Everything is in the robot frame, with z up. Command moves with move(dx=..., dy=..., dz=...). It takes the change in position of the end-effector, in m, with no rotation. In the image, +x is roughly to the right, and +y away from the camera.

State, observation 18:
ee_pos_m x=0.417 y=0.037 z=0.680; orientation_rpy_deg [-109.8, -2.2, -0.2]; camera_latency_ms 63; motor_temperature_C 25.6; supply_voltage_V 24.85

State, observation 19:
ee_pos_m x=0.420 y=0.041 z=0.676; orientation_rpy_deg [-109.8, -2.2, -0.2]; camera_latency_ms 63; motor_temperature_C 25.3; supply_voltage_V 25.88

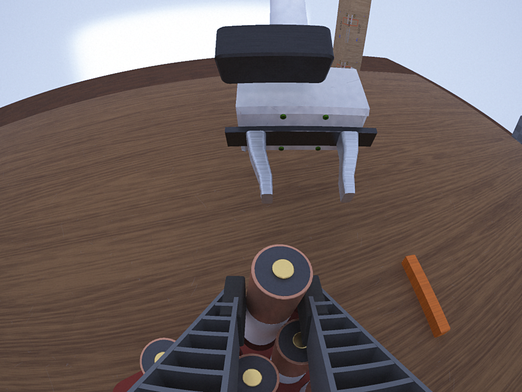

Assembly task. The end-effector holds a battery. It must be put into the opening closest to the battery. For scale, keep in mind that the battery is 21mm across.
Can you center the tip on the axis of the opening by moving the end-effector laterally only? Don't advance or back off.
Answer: move(dx=0.000, dy=0.000, dz=0.000)

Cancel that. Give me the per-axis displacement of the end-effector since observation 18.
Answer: x=0.003 y=0.004 z=-0.004

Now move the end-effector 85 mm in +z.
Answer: move(dx=0.000, dy=0.000, dz=0.085)

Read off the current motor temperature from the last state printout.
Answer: 25.3 C
